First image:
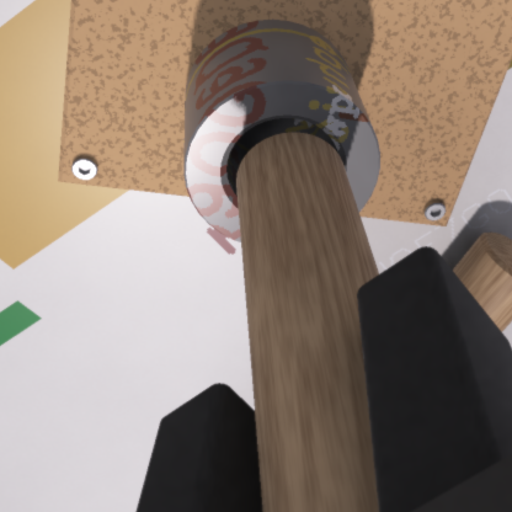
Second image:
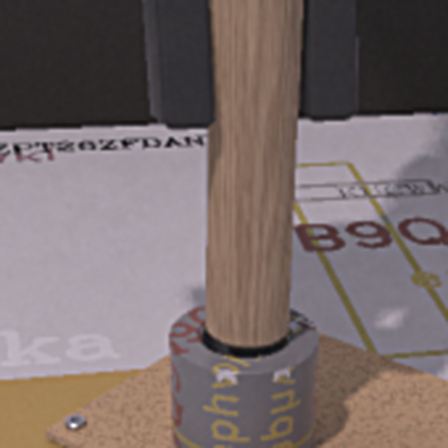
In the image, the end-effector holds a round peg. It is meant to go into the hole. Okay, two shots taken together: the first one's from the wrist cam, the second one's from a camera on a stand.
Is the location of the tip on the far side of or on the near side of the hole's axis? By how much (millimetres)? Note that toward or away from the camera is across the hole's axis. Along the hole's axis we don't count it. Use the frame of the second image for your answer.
0.8 mm to the near side

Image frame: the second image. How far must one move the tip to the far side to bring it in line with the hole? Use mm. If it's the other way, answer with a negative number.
0.8

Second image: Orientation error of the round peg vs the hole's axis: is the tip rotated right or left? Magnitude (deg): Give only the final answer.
0°

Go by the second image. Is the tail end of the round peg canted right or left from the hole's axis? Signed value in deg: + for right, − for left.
0

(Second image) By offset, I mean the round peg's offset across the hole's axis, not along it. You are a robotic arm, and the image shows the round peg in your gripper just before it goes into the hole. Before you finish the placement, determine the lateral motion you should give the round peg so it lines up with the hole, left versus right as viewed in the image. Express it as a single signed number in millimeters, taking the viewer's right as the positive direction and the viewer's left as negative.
-0.7 mm

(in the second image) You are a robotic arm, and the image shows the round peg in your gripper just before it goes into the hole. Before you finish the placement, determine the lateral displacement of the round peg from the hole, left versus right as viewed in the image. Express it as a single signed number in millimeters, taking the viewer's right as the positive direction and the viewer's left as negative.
+0.7 mm

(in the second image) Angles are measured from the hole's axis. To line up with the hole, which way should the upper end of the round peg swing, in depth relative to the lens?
Toward the lens

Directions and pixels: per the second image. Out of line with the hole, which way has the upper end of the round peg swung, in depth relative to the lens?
Away from the lens
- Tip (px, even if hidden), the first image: (290, 177)
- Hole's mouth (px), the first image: (284, 171)
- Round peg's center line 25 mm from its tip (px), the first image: (307, 259)
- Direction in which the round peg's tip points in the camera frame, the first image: [-0.16, -0.51, 0.84]
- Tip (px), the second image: (247, 330)
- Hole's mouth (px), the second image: (244, 334)
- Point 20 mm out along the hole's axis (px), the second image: (245, 258)
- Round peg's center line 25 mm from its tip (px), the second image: (249, 232)
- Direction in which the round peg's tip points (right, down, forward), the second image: [-0.05, 0.81, 0.58]
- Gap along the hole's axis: 1.5 mm
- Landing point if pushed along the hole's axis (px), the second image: (247, 335)
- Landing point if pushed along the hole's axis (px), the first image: (289, 173)

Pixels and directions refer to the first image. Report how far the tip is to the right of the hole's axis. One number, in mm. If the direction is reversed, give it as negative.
0.9

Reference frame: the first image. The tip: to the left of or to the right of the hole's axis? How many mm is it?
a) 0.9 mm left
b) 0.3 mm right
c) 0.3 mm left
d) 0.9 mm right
d
